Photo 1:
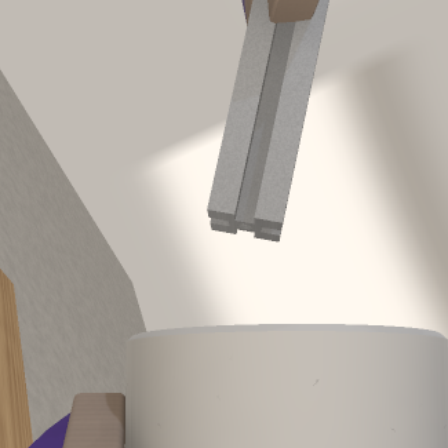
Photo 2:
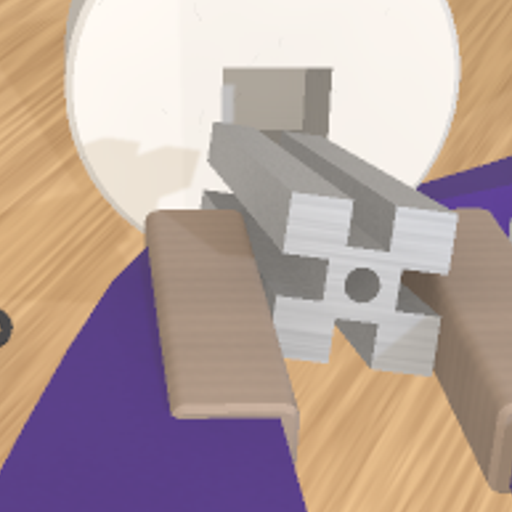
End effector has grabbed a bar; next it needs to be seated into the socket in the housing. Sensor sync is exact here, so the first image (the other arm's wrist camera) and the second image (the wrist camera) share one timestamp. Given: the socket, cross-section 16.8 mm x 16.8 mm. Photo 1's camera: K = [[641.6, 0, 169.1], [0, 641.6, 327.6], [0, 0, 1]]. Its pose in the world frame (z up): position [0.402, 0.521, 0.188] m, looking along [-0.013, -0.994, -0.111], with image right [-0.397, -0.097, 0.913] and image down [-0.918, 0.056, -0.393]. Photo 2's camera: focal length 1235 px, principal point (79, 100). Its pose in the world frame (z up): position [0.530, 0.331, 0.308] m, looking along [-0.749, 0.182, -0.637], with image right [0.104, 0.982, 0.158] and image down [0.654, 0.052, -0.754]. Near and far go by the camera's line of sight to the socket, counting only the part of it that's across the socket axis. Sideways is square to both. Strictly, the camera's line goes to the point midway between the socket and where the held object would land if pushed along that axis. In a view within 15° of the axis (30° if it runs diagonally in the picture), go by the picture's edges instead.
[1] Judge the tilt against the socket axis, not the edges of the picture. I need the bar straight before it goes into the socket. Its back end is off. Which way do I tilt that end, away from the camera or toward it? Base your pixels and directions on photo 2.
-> Away from the camera.
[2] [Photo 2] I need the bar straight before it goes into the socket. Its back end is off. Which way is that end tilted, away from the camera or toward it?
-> Toward the camera.
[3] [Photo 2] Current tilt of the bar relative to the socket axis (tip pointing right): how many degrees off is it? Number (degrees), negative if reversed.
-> -5
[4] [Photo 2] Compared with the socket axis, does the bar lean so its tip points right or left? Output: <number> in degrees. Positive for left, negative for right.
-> 5
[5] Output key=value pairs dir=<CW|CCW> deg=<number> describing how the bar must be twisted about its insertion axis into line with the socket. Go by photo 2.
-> dir=CCW deg=8
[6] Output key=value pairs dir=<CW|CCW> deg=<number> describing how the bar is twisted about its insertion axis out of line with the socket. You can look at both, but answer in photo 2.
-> dir=CW deg=8
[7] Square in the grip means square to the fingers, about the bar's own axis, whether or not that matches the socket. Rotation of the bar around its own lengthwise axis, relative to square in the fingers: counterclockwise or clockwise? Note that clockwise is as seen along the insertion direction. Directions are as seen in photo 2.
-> clockwise
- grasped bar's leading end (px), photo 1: (244, 226)
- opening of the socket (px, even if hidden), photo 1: (256, 337)
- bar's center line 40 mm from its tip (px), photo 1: (283, 46)
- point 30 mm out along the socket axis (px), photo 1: (255, 186)
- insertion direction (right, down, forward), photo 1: [-0.01, 1.00, -0.09]
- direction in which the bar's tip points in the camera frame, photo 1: [-0.21, 0.97, -0.09]
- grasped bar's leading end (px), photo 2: (259, 182)
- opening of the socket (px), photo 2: (275, 120)
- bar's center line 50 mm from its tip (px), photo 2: (340, 263)
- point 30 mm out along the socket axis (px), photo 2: (312, 191)
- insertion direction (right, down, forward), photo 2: [-0.01, -0.30, 0.95]
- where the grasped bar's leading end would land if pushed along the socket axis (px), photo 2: (236, 128)
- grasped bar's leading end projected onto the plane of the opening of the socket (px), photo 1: (245, 339)
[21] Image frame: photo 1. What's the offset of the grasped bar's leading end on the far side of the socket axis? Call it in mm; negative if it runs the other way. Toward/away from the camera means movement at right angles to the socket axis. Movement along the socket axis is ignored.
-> 5.7
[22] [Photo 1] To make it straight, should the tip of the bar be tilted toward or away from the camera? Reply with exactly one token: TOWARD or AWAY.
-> AWAY
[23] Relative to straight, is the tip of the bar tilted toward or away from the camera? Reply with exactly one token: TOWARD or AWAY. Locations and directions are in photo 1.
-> TOWARD
